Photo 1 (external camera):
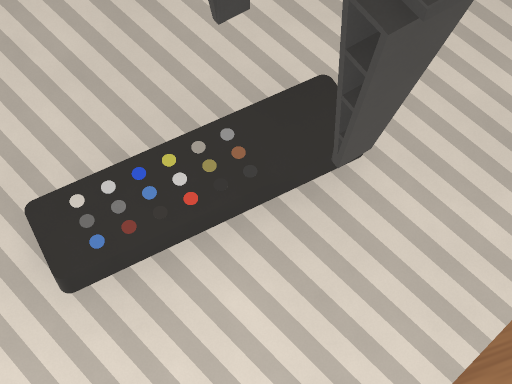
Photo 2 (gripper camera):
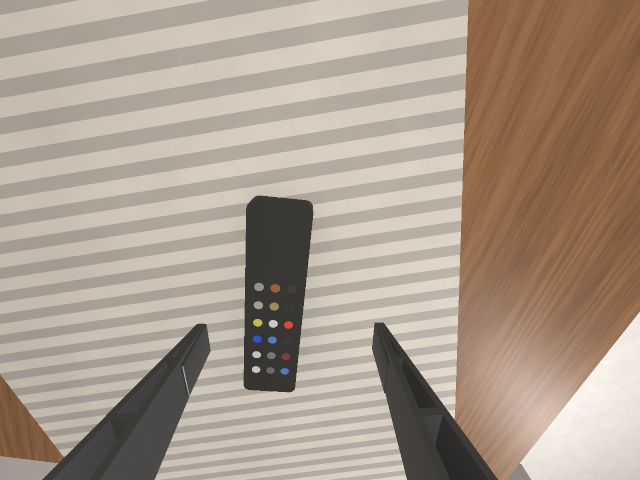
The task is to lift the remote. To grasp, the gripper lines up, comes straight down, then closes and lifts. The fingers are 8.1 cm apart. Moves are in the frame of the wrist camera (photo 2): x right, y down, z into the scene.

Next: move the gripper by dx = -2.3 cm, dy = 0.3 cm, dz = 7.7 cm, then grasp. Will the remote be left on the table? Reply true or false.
false

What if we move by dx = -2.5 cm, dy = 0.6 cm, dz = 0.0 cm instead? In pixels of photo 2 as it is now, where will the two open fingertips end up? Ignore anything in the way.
[158, 350] and [323, 348]

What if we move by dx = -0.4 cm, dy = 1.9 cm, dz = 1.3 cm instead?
[210, 363] and [360, 361]

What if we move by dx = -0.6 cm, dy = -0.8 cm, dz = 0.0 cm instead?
[197, 320] and [361, 319]

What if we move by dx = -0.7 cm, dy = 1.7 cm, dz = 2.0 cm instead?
[210, 354] and [353, 352]
